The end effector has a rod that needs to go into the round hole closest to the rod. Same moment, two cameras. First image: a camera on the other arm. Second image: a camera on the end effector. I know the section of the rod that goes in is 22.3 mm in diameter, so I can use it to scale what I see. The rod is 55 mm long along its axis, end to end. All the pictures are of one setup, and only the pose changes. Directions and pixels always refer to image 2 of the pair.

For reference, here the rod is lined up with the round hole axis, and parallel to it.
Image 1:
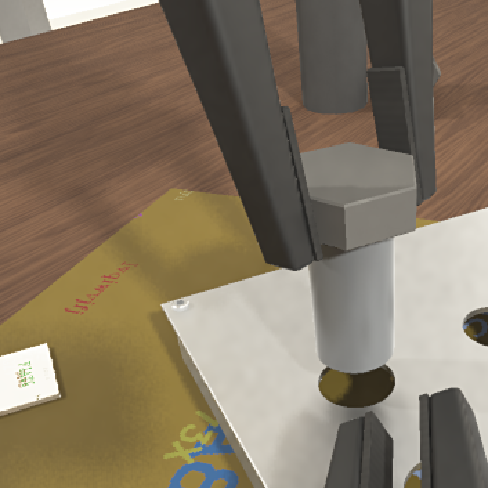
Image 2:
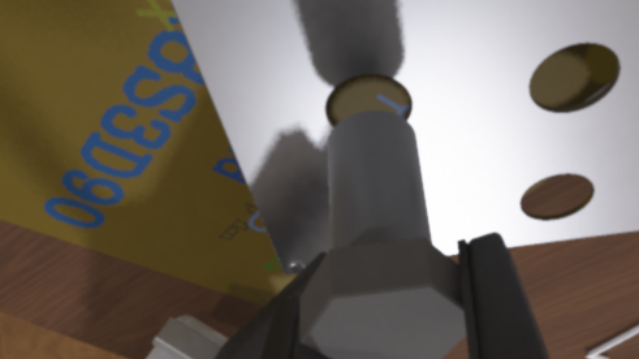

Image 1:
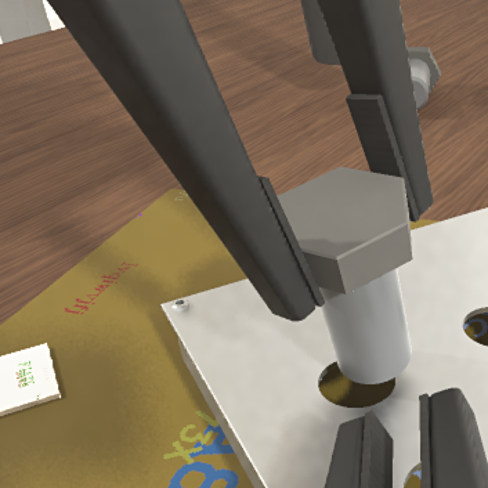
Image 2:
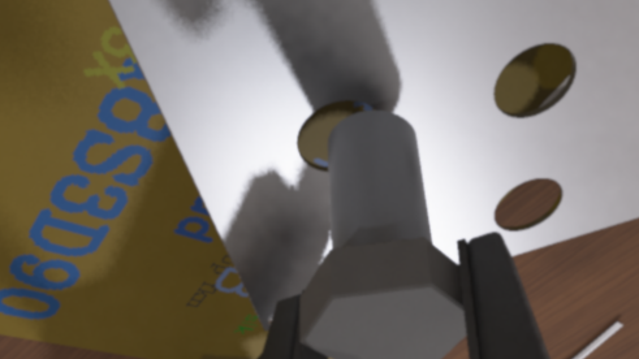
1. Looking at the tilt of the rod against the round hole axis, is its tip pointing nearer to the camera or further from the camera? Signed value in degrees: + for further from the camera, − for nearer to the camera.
-2
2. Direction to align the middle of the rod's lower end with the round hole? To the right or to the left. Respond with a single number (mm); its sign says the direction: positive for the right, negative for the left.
-7
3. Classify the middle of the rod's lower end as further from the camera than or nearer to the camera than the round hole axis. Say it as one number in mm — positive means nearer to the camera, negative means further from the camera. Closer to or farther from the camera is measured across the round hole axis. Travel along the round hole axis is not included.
0
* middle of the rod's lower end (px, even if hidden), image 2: (371, 137)

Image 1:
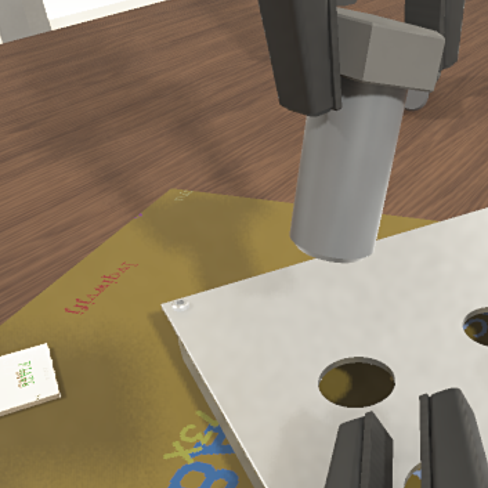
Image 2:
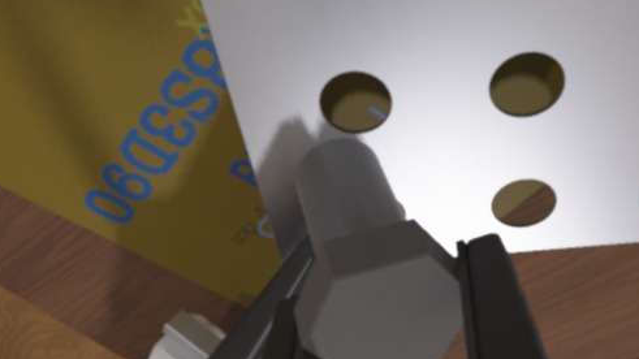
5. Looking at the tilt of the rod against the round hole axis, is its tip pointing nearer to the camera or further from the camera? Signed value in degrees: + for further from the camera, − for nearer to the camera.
5
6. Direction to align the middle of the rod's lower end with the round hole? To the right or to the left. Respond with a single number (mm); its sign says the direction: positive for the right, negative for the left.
4
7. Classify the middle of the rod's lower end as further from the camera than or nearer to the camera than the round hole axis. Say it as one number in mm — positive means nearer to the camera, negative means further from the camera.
6
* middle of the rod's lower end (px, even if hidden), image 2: (336, 171)
